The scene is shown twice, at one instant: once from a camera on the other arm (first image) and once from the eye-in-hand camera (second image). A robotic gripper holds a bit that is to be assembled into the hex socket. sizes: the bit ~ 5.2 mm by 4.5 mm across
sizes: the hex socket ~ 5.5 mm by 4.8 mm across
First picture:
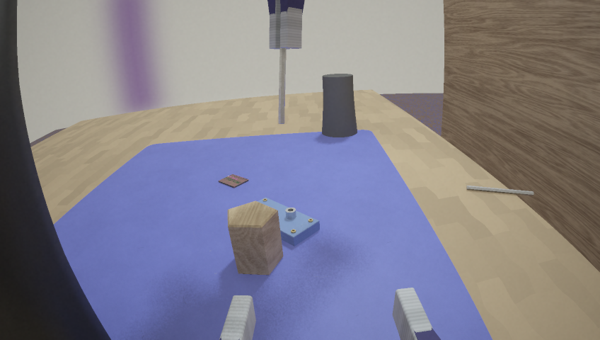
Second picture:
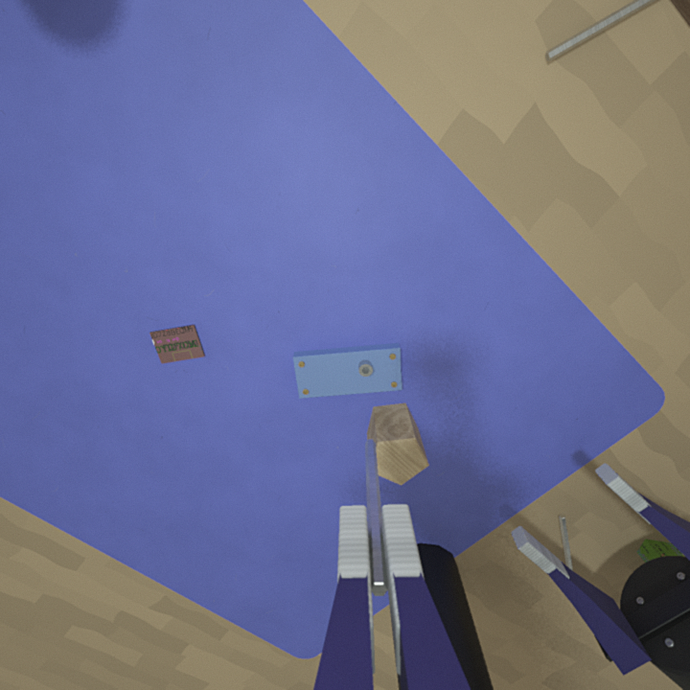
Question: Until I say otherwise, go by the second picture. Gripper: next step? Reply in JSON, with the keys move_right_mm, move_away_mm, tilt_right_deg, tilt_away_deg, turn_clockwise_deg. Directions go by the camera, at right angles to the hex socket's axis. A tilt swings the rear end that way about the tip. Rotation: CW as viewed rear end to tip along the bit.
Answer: {"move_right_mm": 1.7, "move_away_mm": 0.1, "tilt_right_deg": 1, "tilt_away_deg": 9, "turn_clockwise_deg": -3}
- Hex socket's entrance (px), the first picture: x=290, y=209
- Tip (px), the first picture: x=281, y=123
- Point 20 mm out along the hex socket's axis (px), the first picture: x=288, y=190
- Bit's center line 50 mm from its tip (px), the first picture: x=282, y=61
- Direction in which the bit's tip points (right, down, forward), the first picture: [-0.03, 0.96, 0.27]
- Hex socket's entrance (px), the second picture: x=365, y=370
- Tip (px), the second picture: x=370, y=443
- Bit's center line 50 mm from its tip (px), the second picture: x=374, y=510
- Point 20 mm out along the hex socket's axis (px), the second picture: x=367, y=384
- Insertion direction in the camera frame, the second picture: [0.01, -0.38, 0.93]
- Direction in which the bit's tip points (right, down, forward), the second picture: [0.04, -0.23, 0.97]
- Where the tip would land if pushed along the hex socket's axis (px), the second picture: x=363, y=370
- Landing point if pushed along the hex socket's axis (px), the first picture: x=289, y=209

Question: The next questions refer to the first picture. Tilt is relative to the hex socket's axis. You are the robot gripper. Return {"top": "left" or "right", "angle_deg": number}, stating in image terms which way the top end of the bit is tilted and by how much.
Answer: {"top": "right", "angle_deg": 5.9}

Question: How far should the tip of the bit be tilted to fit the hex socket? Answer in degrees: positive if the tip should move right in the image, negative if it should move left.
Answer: +5.9°
